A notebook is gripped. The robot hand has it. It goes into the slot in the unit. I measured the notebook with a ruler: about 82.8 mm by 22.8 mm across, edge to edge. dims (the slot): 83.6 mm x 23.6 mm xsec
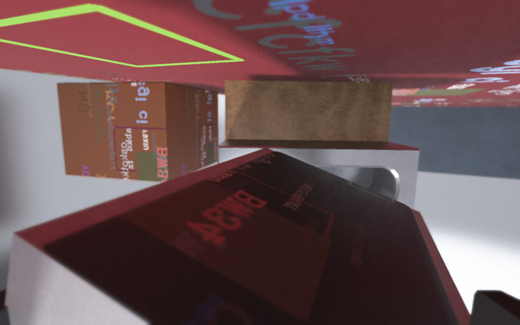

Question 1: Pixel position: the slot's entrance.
(324, 187)
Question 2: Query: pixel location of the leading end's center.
(330, 195)
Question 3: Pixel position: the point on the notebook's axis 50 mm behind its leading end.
(313, 231)
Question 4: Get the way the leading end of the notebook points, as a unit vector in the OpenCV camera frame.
[0.34, -0.16, 0.93]
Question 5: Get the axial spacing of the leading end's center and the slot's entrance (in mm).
16 mm
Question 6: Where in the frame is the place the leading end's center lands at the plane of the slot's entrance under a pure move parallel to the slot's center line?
(324, 188)
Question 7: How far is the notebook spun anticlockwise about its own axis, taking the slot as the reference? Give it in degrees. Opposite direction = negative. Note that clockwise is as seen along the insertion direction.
-19
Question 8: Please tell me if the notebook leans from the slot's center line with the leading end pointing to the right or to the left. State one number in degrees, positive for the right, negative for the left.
20
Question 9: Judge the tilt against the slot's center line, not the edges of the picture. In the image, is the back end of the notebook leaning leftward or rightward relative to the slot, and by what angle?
Leftward, 20°
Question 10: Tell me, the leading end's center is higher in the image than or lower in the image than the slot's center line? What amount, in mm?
0 mm
